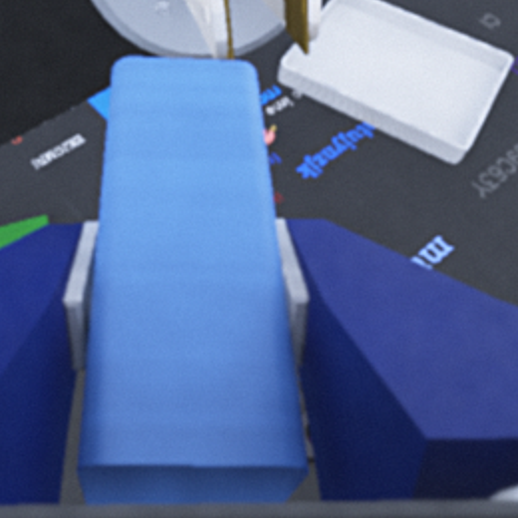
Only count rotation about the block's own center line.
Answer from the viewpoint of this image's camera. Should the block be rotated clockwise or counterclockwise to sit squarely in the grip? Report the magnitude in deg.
counterclockwise, 4 deg

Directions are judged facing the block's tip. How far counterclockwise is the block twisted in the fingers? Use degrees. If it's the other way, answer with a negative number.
4
